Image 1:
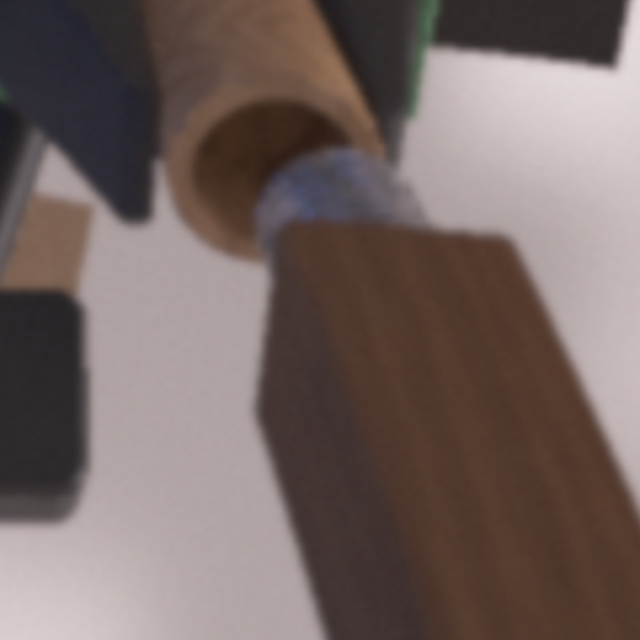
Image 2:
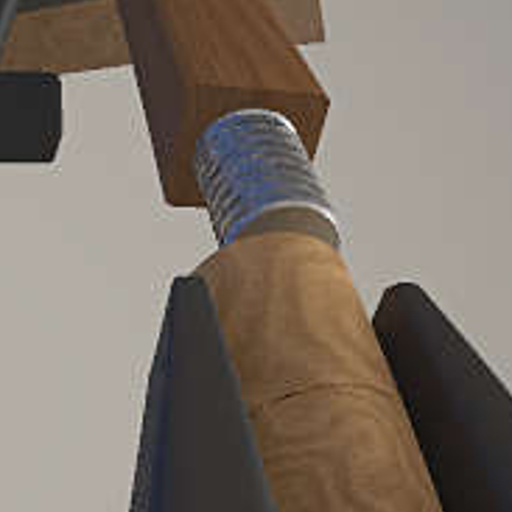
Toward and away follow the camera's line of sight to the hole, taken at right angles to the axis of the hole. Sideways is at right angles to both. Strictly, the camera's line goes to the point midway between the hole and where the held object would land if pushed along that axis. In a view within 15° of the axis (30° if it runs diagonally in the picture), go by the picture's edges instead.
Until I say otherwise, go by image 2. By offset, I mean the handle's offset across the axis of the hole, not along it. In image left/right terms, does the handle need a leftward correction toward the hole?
Yes

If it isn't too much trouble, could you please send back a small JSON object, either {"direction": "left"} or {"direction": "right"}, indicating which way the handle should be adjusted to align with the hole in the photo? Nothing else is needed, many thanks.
{"direction": "left"}

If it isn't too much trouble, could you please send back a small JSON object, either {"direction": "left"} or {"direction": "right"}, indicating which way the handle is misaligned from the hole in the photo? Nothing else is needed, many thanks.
{"direction": "right"}
